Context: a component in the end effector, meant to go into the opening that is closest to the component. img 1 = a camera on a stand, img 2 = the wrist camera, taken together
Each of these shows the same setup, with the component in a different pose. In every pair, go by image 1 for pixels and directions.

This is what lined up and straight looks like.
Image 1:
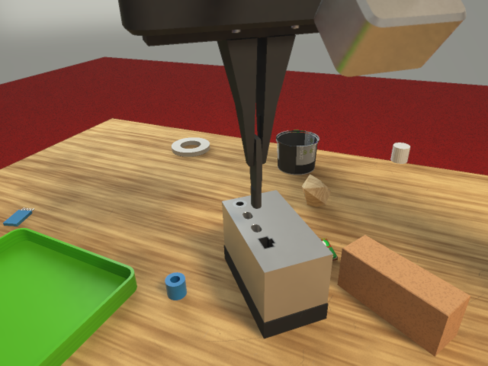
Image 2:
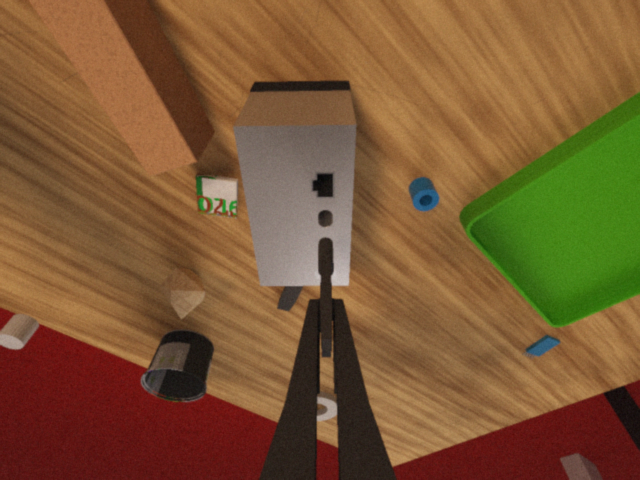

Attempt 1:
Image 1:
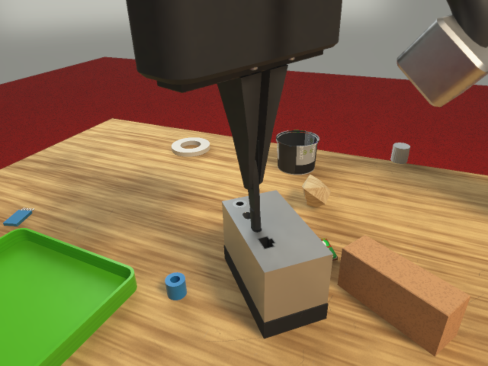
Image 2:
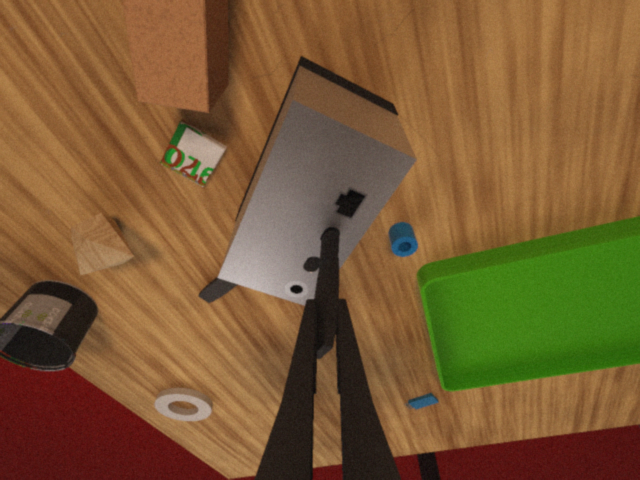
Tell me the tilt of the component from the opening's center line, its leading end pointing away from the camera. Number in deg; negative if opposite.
-8

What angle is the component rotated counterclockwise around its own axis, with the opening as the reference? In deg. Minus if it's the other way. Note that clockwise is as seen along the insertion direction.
0

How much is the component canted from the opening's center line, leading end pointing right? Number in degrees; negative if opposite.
3

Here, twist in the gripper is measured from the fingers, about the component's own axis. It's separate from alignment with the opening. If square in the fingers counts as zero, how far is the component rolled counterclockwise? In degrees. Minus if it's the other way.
-26

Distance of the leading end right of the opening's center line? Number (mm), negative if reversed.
-0.1

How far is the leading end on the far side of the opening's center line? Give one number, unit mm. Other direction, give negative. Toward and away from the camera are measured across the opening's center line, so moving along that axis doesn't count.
0.0

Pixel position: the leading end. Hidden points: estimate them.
[256, 227]

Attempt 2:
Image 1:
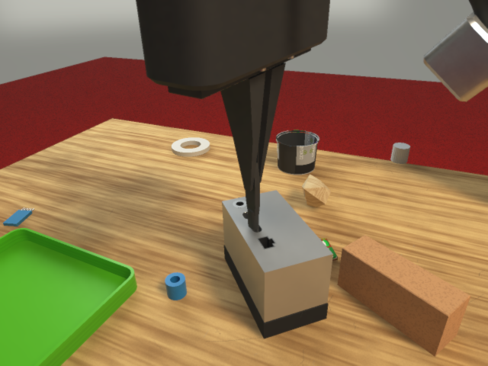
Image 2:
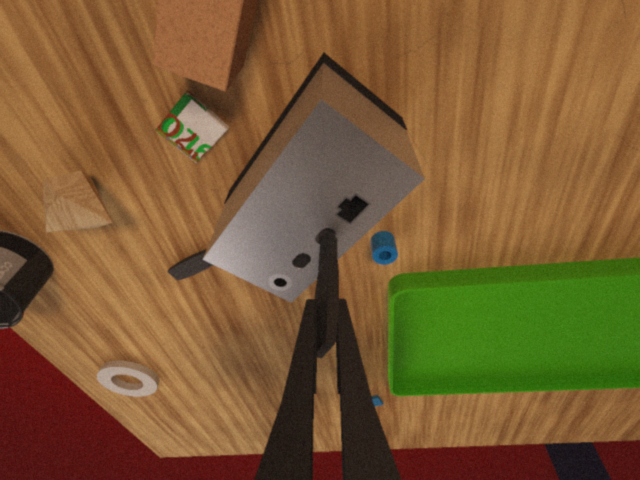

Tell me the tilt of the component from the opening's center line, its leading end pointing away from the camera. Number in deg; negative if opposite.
-2

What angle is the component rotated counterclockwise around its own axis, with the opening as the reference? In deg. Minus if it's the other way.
12

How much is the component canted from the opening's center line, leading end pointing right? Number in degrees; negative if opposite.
1

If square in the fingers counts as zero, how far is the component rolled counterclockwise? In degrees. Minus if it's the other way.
-26

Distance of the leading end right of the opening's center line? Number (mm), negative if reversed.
-2.1

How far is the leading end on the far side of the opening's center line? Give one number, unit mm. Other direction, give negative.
-0.4

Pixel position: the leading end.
[253, 226]

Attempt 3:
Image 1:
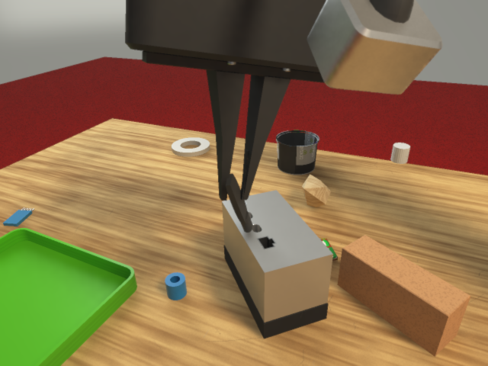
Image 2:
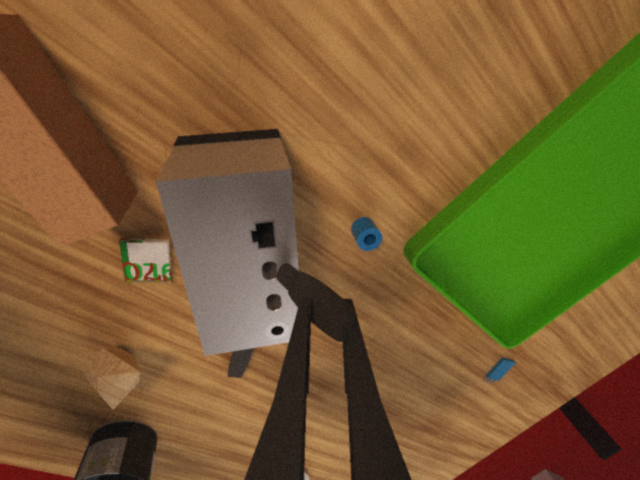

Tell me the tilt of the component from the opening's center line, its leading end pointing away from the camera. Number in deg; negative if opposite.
18

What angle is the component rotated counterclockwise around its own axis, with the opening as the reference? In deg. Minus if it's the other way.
-31

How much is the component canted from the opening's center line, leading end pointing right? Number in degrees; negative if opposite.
12

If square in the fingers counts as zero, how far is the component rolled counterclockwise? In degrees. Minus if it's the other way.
-25

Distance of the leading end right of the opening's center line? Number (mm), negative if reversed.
-6.0

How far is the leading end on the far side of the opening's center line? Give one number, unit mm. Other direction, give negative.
-1.4

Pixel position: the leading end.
[248, 227]
